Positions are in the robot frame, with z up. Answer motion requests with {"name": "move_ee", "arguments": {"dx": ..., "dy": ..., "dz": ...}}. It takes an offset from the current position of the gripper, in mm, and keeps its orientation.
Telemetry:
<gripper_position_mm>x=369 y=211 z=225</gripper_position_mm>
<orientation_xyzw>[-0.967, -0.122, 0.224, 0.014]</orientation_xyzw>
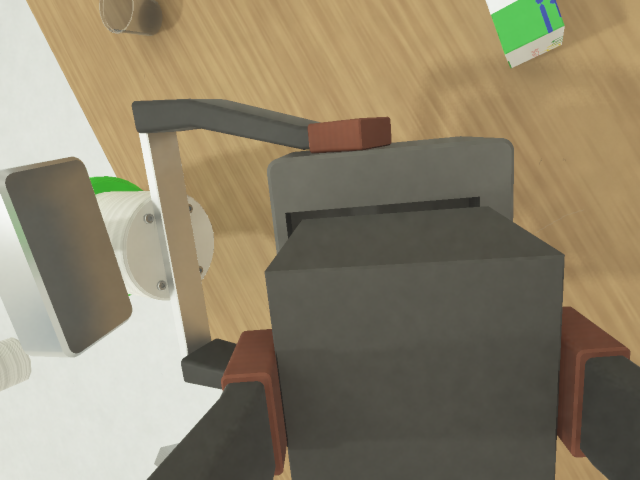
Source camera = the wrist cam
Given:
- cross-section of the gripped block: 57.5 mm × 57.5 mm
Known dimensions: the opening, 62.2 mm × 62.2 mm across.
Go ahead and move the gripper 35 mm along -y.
{"name": "move_ee", "arguments": {"dx": 0, "dy": -35, "dz": 0}}
